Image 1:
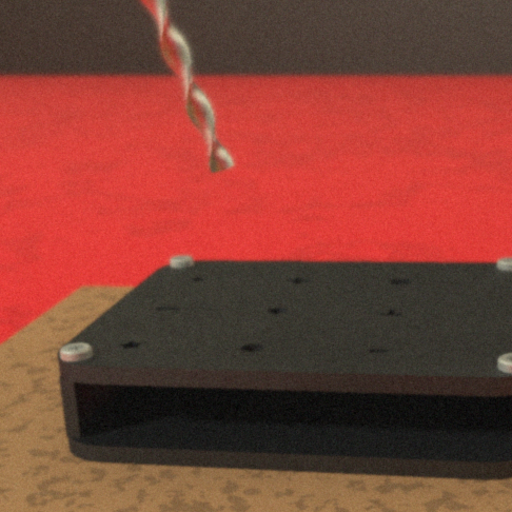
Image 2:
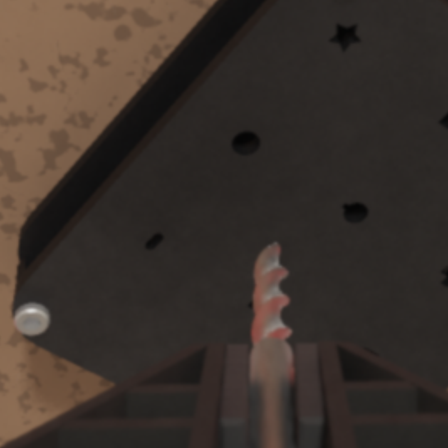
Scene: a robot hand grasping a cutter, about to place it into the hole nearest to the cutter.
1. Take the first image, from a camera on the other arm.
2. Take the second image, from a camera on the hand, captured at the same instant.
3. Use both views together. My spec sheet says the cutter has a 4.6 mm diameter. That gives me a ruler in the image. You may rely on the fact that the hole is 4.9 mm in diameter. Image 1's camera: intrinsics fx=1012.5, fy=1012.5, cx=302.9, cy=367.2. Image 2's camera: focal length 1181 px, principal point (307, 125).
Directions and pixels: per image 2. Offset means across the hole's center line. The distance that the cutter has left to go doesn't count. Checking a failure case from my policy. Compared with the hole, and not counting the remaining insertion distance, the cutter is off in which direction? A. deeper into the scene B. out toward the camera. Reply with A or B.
B
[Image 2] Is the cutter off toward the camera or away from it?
toward
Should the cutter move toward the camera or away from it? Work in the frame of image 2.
away
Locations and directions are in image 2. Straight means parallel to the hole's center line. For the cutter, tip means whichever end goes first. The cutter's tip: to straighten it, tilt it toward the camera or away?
Toward, by 22.9°.
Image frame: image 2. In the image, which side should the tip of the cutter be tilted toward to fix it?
Left
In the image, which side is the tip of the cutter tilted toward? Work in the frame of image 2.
Right
